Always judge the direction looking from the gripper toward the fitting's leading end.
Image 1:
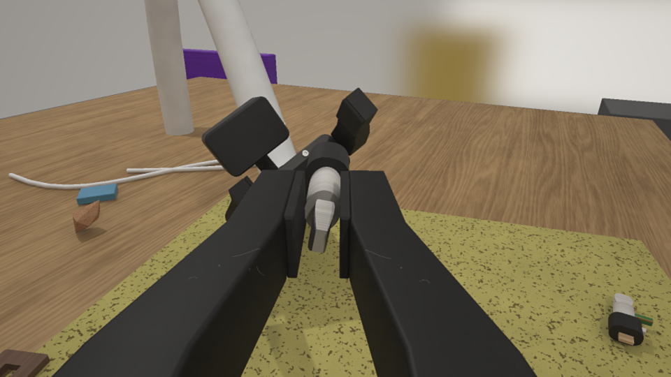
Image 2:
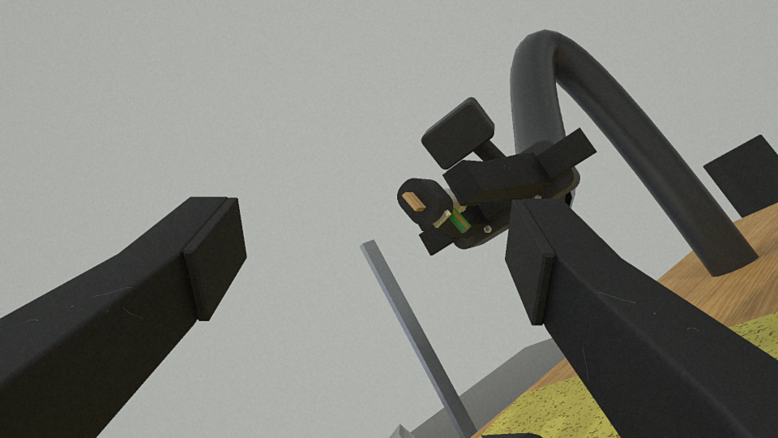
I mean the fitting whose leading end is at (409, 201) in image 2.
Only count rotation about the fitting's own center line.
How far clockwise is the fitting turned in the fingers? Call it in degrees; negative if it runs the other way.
11

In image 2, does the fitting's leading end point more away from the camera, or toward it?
Toward
